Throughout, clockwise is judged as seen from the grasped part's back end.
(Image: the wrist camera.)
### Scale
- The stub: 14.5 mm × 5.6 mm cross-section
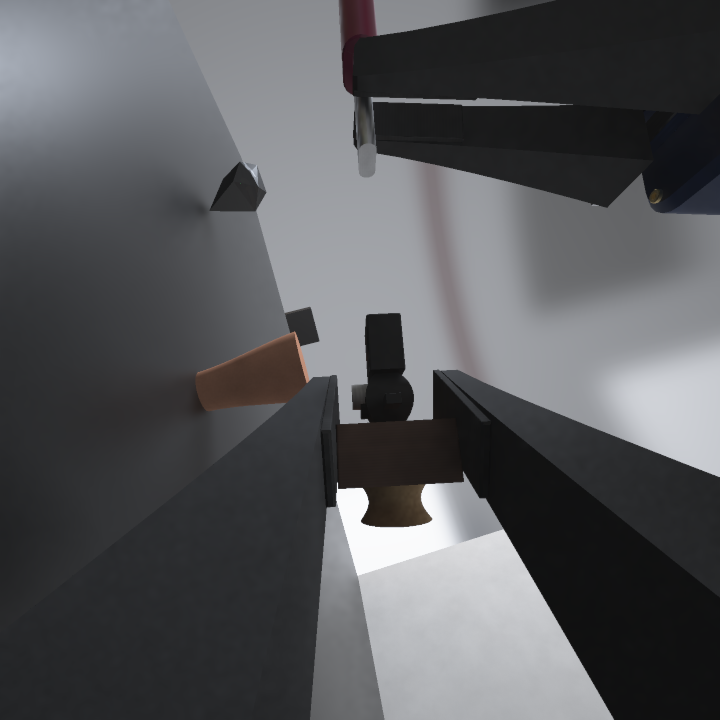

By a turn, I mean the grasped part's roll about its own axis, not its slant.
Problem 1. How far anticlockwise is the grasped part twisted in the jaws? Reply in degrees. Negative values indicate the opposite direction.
0.0
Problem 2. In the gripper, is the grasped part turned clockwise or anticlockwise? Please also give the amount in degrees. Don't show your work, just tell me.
0.0 degrees
